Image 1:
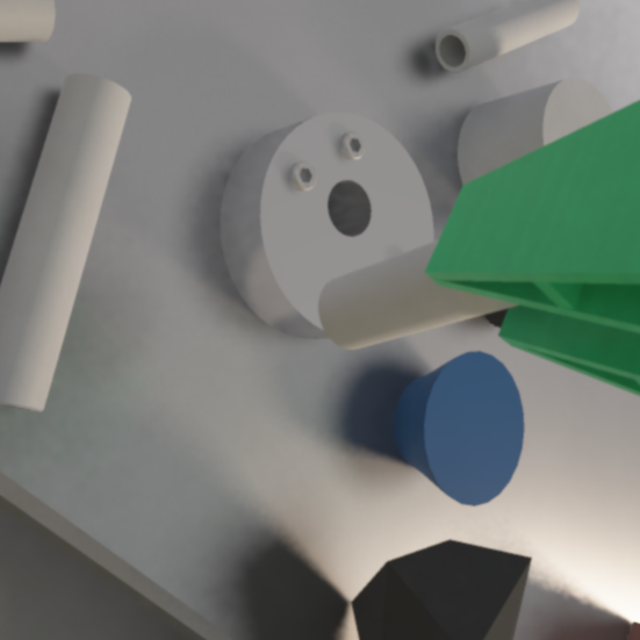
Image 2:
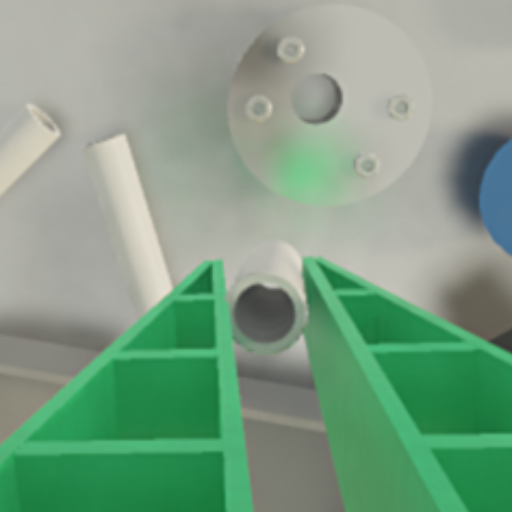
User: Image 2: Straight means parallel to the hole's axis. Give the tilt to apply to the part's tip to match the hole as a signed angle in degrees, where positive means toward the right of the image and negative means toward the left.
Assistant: -4°

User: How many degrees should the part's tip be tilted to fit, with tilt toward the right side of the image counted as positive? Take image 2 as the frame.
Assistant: -4°

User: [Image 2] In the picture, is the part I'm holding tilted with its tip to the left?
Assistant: No

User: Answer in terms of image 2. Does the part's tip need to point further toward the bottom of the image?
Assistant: No

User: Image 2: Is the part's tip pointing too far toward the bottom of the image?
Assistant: Yes

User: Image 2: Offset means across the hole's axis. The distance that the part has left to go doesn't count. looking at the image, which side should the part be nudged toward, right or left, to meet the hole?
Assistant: right

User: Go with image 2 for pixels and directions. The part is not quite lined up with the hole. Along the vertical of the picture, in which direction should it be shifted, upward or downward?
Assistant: Upward

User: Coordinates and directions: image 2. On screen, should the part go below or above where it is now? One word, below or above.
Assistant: above

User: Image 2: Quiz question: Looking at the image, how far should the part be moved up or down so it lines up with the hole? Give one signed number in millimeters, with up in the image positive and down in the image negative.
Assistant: +34.6 mm
